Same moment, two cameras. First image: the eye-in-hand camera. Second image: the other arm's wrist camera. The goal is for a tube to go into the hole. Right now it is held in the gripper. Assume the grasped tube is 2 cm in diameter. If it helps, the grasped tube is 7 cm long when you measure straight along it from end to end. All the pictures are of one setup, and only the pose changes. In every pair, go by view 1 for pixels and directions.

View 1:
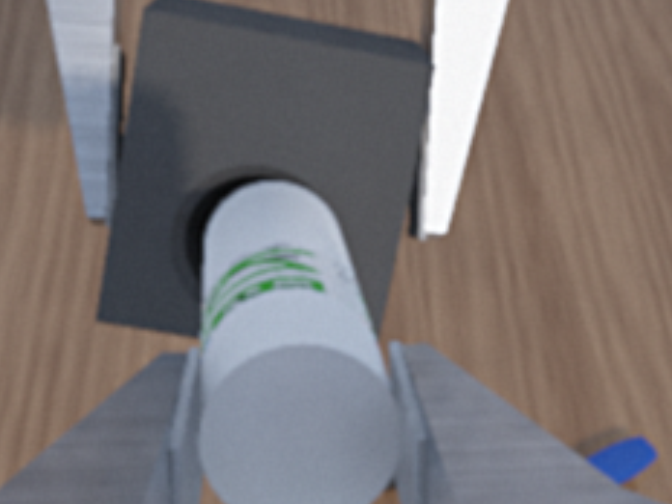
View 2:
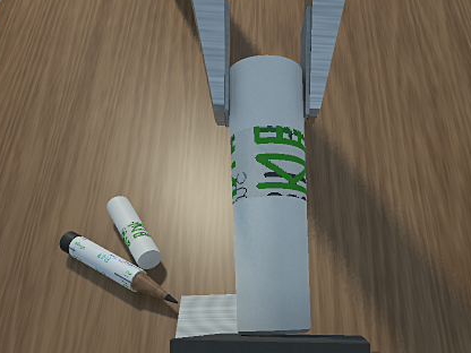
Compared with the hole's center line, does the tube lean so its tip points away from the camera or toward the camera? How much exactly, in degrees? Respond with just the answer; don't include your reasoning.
0°
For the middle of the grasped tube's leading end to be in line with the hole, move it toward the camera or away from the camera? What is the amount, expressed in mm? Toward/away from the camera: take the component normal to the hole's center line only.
Away, 0.3 mm
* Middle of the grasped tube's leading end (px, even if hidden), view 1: x=273, y=245
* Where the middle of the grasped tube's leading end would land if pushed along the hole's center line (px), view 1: x=273, y=244
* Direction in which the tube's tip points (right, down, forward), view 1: [-0.09, -0.28, 0.96]

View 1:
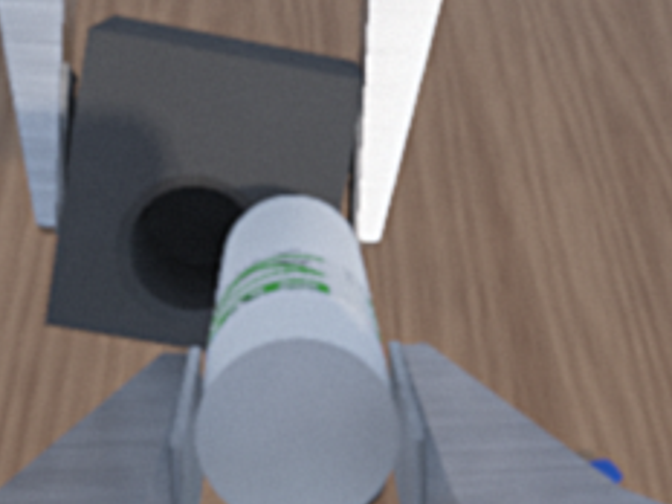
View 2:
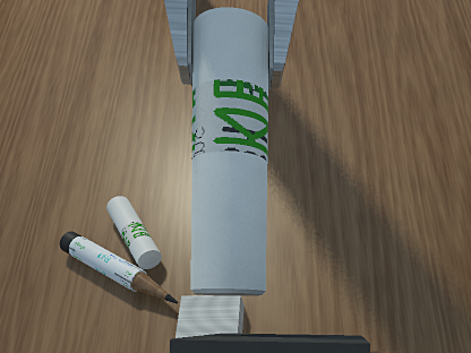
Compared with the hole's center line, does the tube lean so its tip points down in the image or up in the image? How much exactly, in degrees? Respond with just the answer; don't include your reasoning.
0°
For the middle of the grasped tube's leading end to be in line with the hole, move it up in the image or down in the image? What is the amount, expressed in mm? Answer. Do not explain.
Down, 1.2 mm
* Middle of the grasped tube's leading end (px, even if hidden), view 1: x=292, y=260
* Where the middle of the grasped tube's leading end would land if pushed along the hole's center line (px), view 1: x=292, y=243
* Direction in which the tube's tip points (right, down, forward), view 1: [-0.05, -0.24, 0.97]
